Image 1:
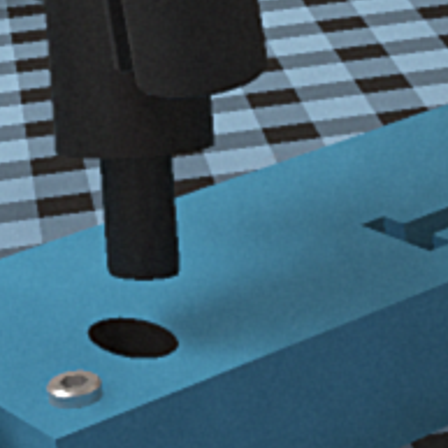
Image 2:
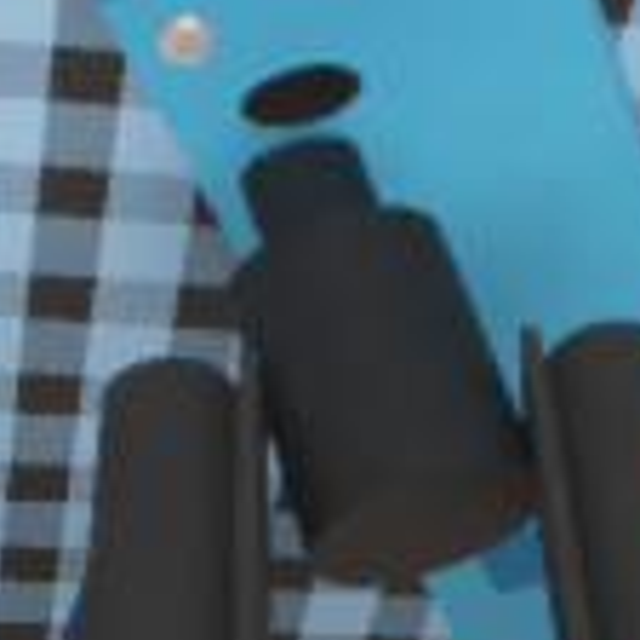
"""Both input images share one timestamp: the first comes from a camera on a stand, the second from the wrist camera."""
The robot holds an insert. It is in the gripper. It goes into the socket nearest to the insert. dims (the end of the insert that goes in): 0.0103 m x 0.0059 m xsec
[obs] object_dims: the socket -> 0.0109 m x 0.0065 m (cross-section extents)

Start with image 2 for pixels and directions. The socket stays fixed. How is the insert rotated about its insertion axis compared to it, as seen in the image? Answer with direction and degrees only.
clockwise 15.5 degrees

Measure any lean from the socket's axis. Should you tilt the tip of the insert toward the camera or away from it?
away

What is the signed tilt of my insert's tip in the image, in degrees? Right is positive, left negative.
-12.9°

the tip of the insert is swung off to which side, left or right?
left

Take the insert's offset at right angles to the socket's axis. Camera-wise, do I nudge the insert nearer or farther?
nearer

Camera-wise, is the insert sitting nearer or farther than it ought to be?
farther
